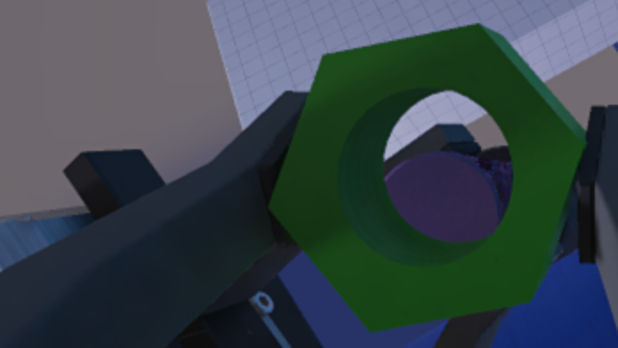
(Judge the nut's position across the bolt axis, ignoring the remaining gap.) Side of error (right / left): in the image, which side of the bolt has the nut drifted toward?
Right
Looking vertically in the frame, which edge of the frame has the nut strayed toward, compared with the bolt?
The top edge
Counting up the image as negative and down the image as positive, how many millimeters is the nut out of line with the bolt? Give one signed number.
-7.3 mm
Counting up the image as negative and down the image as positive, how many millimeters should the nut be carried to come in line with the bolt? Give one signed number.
+7.3 mm
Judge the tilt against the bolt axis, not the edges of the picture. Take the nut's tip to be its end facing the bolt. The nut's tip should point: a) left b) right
b
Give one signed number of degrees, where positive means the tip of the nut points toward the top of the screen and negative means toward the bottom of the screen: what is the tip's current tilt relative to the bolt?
6.1
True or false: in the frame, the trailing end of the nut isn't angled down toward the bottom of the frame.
False
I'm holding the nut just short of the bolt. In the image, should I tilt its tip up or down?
Down
